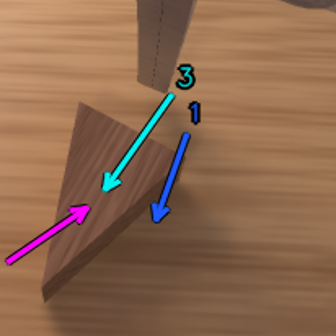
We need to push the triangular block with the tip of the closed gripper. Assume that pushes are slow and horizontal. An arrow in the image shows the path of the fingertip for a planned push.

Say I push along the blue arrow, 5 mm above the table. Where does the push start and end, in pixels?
From (186, 135) to (156, 219)

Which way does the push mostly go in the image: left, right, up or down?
down

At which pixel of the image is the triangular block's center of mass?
(103, 186)

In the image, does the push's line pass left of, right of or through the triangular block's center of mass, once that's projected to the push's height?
Right of it

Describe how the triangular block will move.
It slides, and turns clockwise by about 30° (seen from above).
